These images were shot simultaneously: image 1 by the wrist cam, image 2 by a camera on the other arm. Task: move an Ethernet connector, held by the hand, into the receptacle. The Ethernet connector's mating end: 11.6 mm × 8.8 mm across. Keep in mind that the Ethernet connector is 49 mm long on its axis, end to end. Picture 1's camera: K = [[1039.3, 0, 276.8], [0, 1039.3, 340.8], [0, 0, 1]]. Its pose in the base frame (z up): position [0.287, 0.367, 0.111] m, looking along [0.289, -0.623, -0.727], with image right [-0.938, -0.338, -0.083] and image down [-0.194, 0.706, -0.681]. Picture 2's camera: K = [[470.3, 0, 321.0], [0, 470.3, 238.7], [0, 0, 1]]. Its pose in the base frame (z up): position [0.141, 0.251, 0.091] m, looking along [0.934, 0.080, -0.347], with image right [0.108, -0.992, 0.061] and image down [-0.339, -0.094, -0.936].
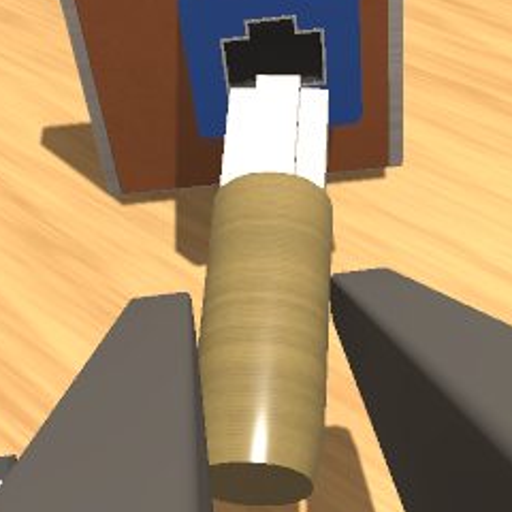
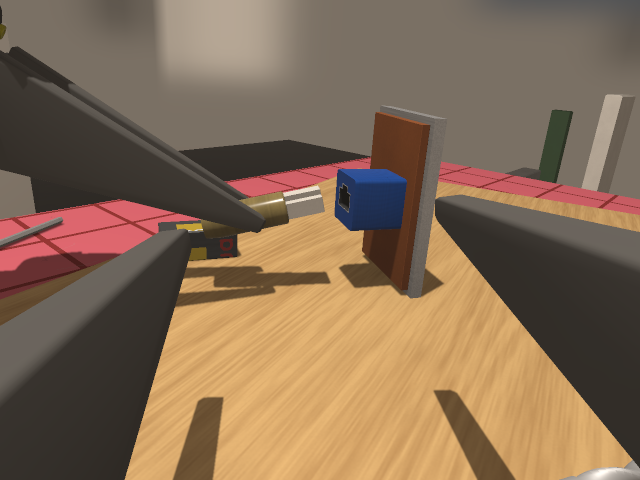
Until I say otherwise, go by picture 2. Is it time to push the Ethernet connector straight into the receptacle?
No. Tilt the Ethernet connector's back end 10 degrees up in the image and 11 degrees toward the camera, pivoting on its tip. Twist it 2 degrees counterclockwise, as seen from its back end. Then slide it straight in.
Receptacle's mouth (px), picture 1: (274, 61)
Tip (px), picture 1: (280, 106)
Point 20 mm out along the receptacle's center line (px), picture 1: (284, 156)
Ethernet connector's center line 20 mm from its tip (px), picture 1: (270, 242)
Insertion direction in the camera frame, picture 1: [-0.06, -0.72, 0.69]
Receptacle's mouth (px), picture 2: (344, 199)
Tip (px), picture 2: (321, 199)
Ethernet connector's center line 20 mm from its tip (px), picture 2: (273, 209)
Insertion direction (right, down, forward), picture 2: [0.95, -0.05, 0.30]
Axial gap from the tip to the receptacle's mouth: 10.2 mm
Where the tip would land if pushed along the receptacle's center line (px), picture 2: (344, 199)
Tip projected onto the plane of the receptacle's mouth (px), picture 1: (275, 61)
